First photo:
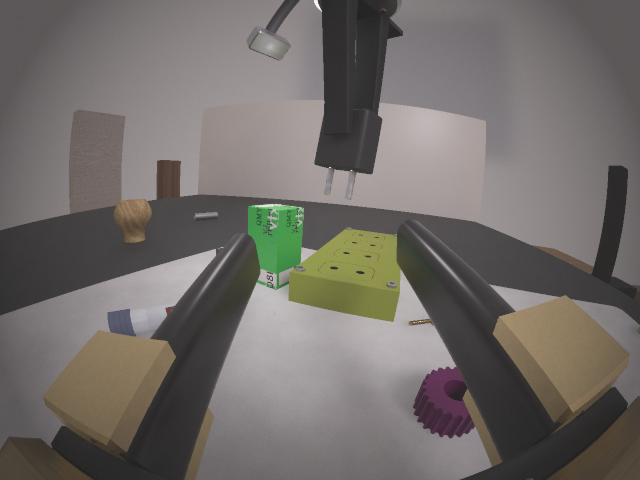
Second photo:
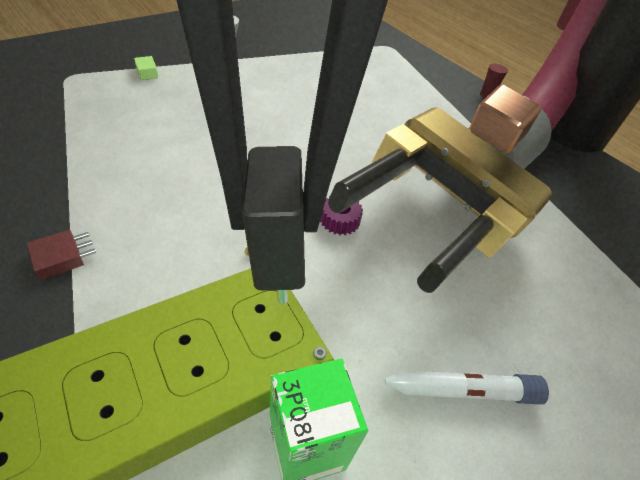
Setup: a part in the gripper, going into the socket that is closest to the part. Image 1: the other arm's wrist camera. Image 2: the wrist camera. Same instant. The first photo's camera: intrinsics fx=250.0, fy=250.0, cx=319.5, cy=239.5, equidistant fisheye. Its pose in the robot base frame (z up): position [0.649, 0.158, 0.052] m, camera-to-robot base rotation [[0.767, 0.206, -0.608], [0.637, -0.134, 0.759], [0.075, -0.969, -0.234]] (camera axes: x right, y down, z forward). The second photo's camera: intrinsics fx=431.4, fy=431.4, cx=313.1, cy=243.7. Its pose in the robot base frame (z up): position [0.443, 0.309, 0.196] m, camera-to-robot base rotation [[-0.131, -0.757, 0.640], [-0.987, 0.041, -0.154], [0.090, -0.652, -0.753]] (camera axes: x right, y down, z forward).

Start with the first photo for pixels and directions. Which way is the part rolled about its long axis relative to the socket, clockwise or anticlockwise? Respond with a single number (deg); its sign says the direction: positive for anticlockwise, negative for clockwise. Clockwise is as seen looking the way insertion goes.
-28
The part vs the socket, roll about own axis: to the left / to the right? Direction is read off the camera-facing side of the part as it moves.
Left
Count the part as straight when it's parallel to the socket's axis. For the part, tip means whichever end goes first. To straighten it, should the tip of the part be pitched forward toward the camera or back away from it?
The tip should be pitched back away from the camera.
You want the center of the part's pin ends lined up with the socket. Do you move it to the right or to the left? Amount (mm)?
11.7 mm right
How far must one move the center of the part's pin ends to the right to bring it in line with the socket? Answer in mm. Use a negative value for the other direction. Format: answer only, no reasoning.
11.7
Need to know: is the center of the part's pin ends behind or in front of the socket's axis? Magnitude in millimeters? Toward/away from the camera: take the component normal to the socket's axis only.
1.2 mm behind
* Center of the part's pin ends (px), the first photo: (336, 196)
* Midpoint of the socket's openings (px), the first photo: (347, 270)
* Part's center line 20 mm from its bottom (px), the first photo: (342, 167)
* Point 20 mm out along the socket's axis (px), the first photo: (350, 242)
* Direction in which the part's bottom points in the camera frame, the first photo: [-0.18, 0.96, 0.21]
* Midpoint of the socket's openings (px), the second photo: (267, 322)
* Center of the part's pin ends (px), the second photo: (282, 283)
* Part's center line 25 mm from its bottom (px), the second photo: (279, 243)
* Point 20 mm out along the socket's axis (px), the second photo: (267, 301)
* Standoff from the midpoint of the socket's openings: 49.9 mm
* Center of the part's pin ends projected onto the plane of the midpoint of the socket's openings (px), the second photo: (279, 338)
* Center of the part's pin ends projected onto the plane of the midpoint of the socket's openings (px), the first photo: (330, 267)
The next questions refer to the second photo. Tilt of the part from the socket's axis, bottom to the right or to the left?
Right
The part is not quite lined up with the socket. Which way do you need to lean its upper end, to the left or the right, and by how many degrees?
To the right, 5°
